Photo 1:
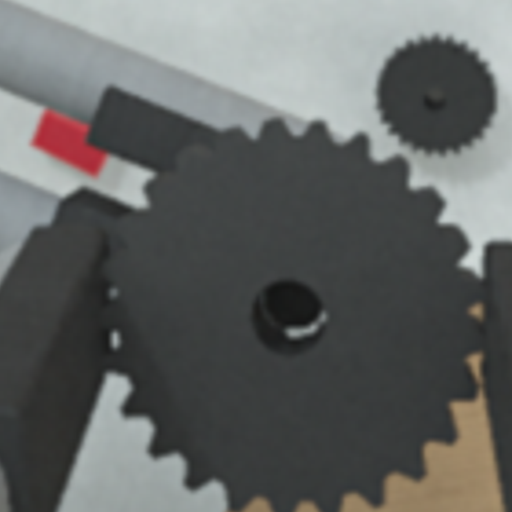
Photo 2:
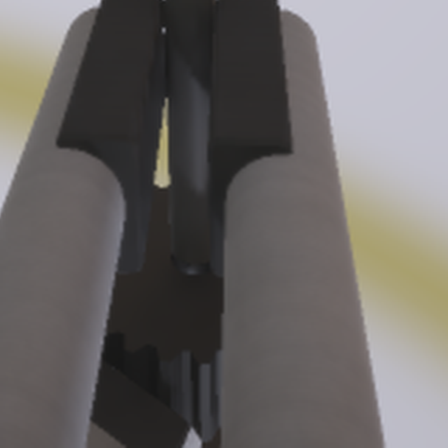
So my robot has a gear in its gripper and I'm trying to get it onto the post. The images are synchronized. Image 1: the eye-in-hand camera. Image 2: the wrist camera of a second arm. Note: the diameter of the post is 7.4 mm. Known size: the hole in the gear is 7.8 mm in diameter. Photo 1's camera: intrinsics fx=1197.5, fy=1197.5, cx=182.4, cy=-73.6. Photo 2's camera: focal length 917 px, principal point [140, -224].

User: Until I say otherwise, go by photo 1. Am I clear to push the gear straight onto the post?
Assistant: Yes. It's lined up and straight, so slide it straight on.
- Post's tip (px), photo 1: [294, 298]
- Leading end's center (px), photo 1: [294, 299]
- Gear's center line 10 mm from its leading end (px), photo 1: [288, 315]
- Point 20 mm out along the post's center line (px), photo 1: [283, 333]
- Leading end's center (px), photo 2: [196, 256]
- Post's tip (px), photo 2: [195, 250]
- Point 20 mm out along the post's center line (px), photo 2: [198, 367]
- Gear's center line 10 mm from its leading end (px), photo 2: [198, 316]
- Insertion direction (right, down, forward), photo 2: [-0.03, -0.99, -0.16]
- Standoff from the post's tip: 1.1 mm
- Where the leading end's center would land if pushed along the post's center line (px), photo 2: [196, 250]
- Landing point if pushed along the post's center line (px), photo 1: [294, 297]
